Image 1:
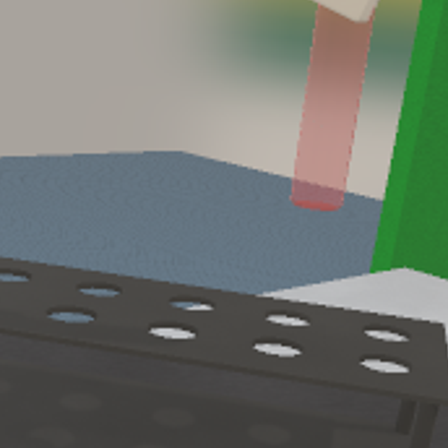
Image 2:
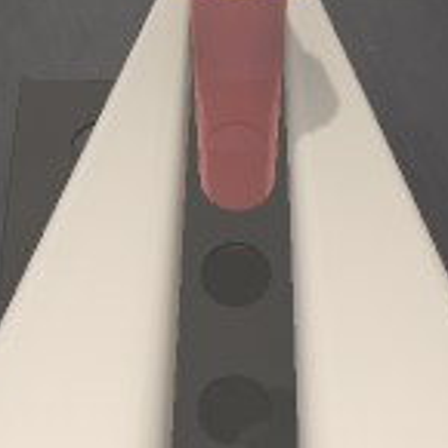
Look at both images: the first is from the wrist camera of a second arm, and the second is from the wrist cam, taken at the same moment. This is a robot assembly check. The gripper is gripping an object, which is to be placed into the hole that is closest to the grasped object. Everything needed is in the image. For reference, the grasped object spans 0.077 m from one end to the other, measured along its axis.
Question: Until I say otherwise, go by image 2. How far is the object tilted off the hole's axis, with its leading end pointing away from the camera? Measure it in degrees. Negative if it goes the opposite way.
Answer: +1
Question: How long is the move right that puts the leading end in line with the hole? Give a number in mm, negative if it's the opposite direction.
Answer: -0.1
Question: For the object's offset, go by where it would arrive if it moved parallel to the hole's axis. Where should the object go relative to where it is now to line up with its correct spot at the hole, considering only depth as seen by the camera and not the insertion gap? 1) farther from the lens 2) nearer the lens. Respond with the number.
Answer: 2
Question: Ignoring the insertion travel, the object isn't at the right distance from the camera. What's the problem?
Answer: It's too far from the camera.
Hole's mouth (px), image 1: [277, 346]
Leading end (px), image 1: [315, 205]
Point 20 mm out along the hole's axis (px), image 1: [289, 270]
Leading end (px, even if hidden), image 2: [237, 179]
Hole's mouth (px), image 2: [235, 274]
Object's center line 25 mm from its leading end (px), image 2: [237, 111]
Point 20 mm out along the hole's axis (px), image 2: [236, 236]
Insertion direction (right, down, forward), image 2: [0.01, 0.57, 0.82]
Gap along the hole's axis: 36.7 mm
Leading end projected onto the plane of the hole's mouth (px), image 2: [236, 256]
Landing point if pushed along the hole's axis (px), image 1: [292, 348]
